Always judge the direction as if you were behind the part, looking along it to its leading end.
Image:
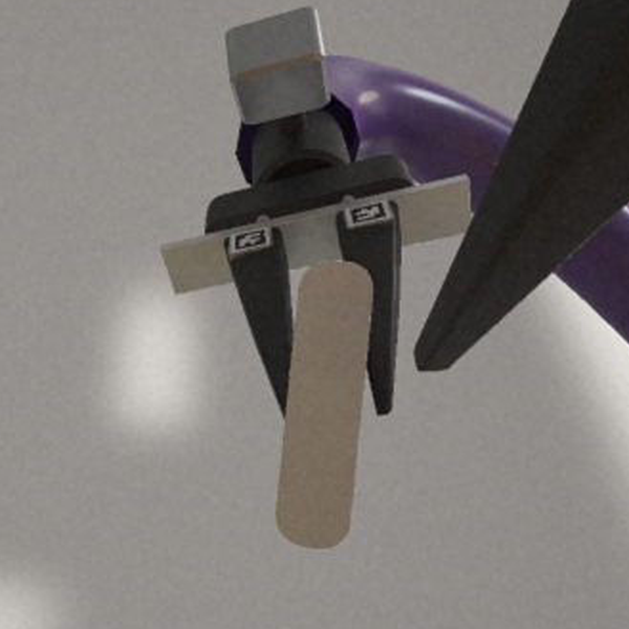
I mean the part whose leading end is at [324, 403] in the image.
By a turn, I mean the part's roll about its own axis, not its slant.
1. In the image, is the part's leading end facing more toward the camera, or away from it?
toward
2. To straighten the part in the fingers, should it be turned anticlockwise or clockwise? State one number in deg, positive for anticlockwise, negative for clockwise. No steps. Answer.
-15.6
